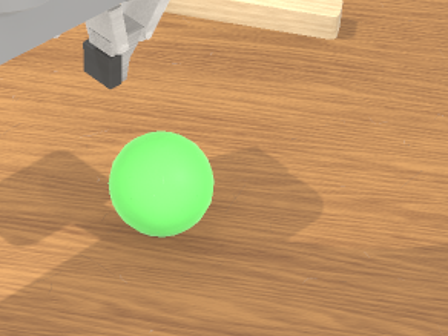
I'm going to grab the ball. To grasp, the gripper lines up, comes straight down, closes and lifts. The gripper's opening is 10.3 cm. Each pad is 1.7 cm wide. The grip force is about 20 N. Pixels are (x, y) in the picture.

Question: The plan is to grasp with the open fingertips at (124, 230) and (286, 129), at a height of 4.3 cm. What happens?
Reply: It slips out as the fingers close.
